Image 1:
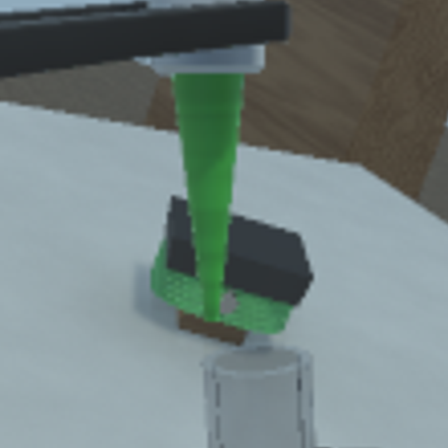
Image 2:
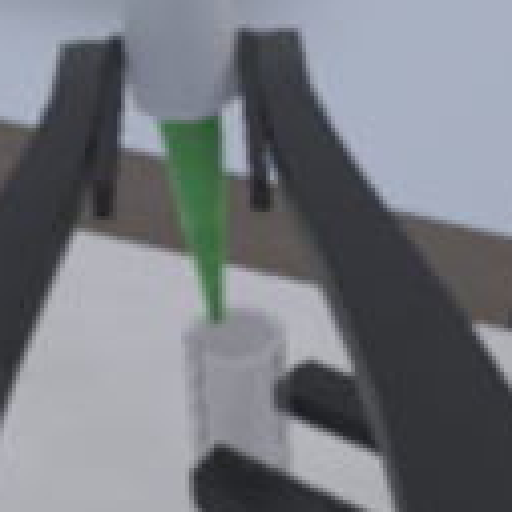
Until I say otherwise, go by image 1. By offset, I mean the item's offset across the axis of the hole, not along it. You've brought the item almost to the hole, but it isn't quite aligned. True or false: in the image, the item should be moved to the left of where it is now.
False
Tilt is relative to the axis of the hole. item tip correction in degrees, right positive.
3
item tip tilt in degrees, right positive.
-3
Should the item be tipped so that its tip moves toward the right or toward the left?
Its tip should move toward the right.
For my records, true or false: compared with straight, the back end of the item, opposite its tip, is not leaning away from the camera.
False
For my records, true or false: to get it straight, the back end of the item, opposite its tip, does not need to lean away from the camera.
True
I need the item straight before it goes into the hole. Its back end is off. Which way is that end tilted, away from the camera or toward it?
Away from the camera.
